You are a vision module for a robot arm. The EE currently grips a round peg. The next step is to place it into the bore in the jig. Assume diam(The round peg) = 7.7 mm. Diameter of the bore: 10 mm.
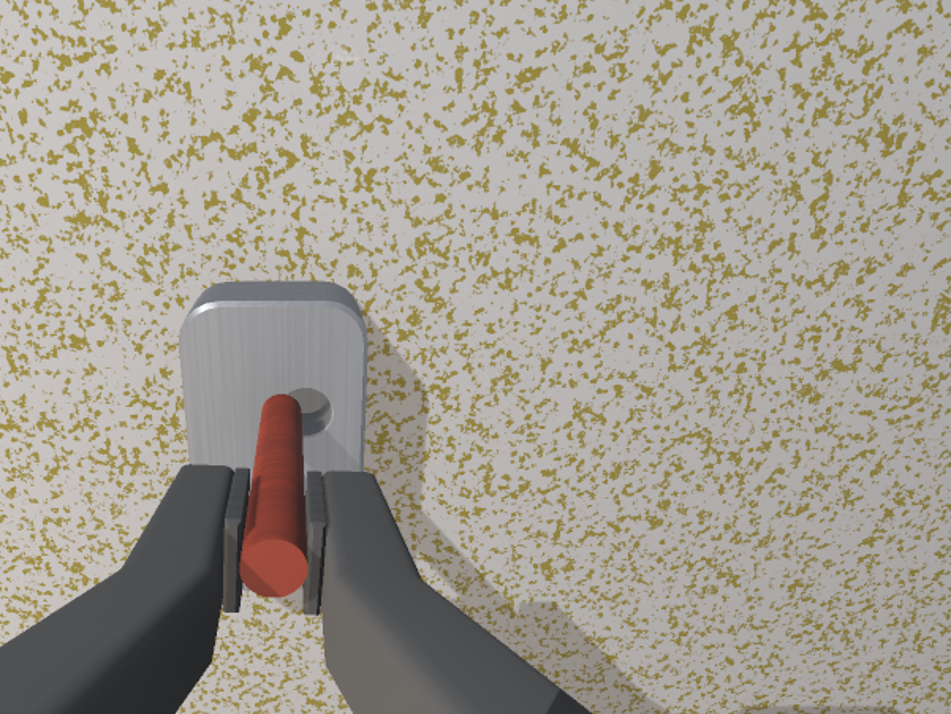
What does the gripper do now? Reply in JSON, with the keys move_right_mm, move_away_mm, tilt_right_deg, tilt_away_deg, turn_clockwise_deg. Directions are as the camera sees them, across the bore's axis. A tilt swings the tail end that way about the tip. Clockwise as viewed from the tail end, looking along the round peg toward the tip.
{"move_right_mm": 4.7, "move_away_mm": 0.6, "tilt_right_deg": -1, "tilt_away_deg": 5, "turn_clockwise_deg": 0}
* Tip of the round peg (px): [281, 413]
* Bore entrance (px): [306, 413]
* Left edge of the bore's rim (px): [280, 412]
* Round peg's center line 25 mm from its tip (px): [278, 470]
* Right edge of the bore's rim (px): [332, 413]
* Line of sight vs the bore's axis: 25.5°
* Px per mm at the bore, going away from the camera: 4.7
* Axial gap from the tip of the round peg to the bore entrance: 0.15 cm
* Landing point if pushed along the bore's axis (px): [281, 409]
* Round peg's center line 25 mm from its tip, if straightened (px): [276, 483]
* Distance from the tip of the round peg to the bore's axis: 0.48 cm
